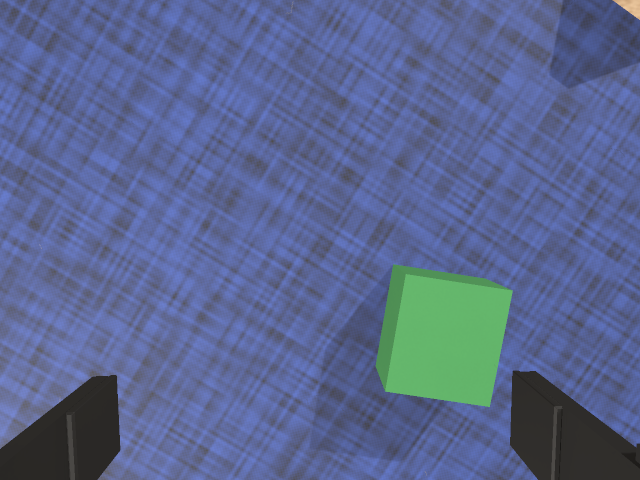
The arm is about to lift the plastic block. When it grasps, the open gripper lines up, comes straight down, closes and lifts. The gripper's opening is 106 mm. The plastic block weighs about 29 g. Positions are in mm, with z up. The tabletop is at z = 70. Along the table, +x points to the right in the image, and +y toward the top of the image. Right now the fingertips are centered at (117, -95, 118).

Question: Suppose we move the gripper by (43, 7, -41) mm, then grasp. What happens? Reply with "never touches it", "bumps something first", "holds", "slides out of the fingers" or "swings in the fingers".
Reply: holds

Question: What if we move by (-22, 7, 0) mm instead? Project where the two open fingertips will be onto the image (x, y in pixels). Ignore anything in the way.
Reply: (34, 389) and (428, 384)
